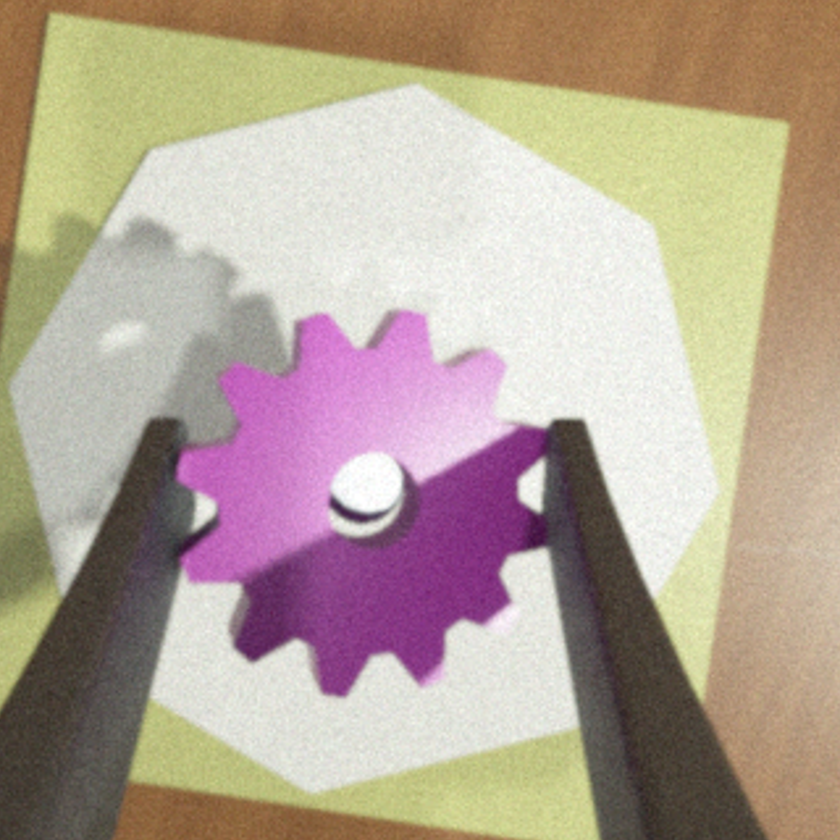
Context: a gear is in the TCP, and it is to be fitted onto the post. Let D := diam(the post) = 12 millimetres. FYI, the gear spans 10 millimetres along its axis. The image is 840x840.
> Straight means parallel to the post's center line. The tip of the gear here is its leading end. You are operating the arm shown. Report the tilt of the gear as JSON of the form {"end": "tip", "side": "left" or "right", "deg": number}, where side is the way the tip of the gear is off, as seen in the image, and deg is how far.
{"end": "tip", "side": "left", "deg": 13}
